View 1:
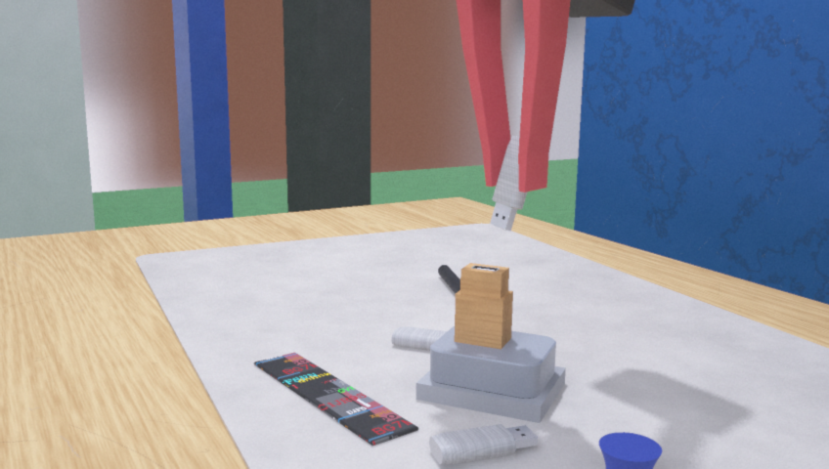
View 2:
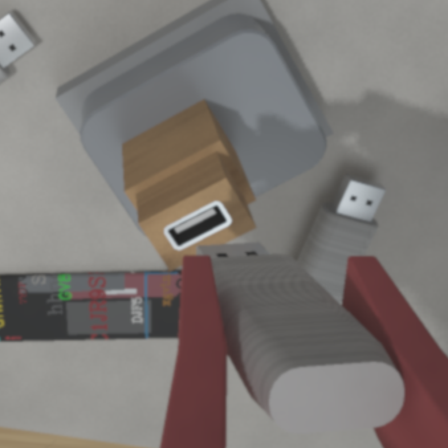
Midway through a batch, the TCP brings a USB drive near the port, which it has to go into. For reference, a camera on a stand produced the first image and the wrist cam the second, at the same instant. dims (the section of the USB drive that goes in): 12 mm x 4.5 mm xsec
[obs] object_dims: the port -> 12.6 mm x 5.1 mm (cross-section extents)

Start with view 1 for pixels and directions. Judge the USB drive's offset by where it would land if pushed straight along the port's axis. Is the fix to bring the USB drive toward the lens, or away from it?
Toward the lens, 3 mm.

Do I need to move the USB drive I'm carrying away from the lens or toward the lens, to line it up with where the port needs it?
I need to move it toward the lens.

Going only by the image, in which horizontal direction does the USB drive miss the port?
Rightward

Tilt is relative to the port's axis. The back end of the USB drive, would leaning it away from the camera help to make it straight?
No

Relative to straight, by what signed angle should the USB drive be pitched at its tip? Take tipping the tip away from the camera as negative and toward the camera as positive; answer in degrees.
-5°

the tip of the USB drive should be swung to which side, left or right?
right

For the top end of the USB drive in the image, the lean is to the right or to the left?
right
